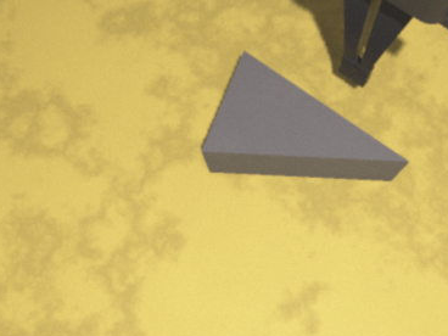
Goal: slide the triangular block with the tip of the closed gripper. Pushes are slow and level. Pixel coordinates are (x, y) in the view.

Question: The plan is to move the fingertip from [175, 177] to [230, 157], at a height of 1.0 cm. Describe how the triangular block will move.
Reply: It slides along with almost no turn.
